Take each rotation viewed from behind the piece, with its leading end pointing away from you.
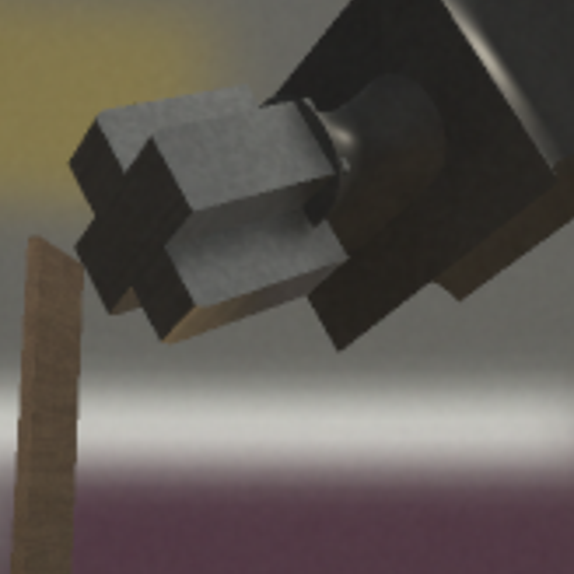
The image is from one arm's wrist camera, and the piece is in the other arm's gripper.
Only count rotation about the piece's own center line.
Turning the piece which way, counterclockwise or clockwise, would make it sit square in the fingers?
Counterclockwise
